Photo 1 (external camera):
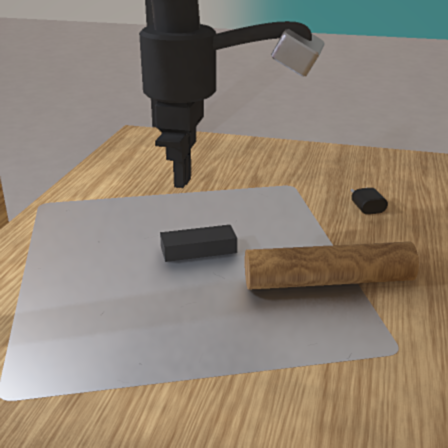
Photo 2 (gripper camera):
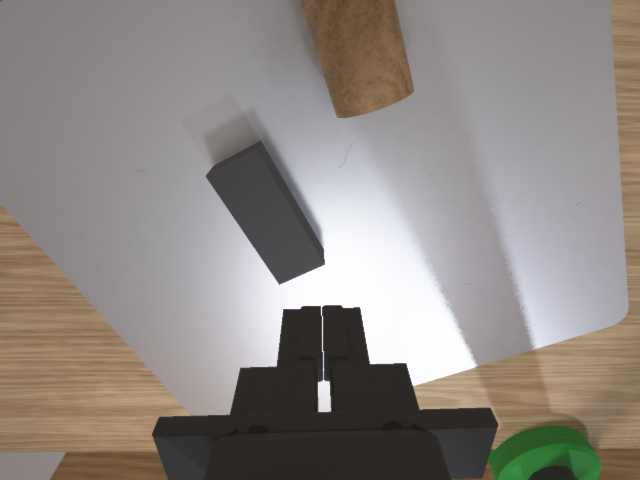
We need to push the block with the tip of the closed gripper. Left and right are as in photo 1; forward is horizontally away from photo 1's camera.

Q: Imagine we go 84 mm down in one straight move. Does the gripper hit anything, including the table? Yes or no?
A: Yes
